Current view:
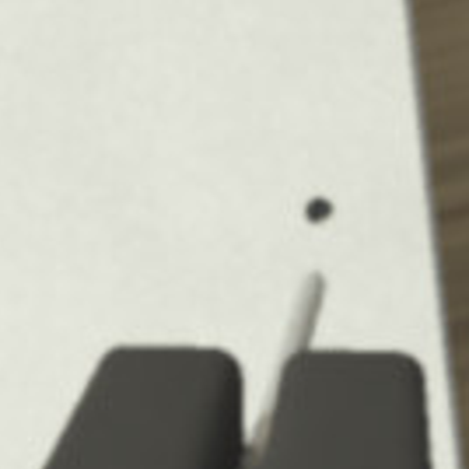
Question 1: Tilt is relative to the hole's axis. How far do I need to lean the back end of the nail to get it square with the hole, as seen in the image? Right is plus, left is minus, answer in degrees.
5°
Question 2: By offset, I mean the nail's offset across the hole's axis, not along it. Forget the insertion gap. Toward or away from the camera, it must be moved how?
Toward the camera
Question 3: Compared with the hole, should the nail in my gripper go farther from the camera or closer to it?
It should go closer to the camera.
